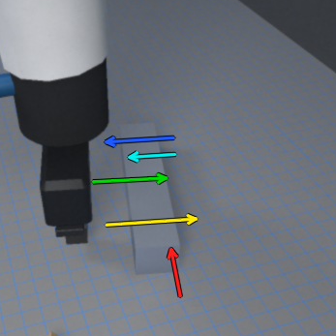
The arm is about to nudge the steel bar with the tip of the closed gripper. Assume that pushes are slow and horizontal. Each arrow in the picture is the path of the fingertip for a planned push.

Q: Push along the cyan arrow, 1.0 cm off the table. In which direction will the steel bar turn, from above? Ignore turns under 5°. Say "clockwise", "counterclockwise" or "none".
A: counterclockwise
